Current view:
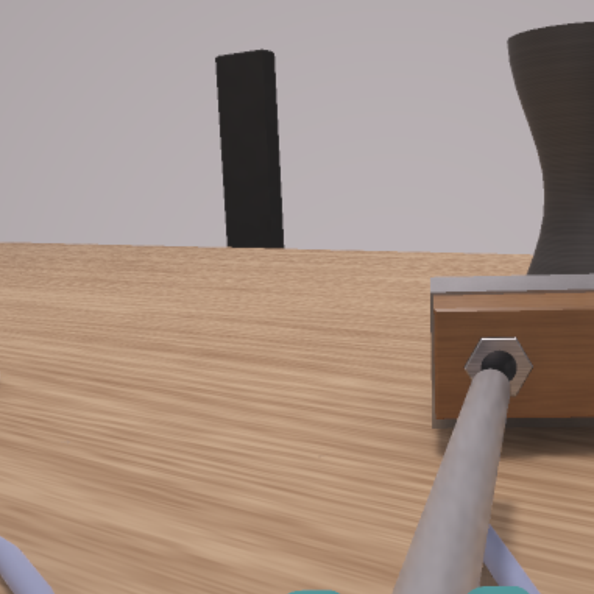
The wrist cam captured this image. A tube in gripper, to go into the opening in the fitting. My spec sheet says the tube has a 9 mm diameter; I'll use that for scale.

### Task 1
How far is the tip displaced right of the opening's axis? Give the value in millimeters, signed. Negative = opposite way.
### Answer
-4.2
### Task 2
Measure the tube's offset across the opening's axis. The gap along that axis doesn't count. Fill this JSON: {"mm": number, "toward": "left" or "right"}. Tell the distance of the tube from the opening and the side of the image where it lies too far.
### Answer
{"mm": 4.2, "toward": "left"}
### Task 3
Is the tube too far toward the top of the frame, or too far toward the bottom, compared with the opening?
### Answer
Too far toward the top
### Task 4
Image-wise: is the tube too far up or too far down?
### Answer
Too far up
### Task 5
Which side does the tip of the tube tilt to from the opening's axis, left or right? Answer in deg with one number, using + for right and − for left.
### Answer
+7
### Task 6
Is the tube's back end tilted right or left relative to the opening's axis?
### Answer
Left
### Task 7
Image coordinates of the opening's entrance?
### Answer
(498, 367)
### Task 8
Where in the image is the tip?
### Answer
(490, 388)
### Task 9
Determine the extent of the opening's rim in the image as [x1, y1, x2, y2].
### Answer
[481, 350, 516, 385]
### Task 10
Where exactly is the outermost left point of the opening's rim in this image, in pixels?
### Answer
(481, 367)
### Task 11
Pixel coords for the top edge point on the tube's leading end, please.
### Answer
(491, 369)
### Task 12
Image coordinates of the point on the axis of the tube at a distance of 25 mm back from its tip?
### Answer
(483, 417)
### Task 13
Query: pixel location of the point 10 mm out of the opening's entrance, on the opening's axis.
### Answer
(502, 376)
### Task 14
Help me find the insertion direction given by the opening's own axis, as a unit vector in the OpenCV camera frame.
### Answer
[0.04, -0.20, 0.98]
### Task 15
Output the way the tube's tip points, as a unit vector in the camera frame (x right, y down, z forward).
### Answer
[0.17, -0.19, 0.97]
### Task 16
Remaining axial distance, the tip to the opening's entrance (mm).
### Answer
Can't tell exactly from nearly end-on: about 14 to 38 mm. A side view would help.
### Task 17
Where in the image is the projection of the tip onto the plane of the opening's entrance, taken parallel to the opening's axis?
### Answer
(482, 361)
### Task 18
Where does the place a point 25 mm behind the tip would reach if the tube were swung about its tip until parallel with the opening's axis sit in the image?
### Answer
(499, 418)
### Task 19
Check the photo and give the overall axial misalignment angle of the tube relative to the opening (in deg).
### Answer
7
